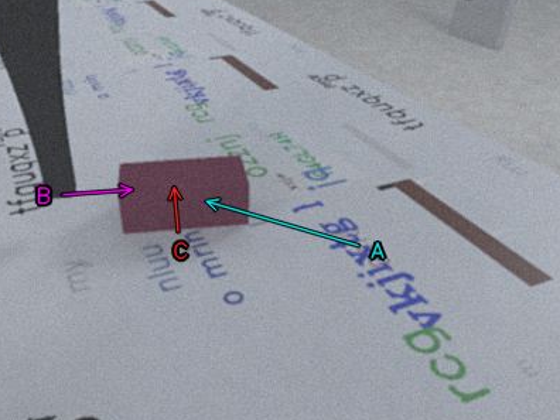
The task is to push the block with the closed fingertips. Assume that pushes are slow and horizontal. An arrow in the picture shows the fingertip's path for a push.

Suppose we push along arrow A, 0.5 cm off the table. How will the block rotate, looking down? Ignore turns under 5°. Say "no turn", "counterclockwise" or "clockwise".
counterclockwise
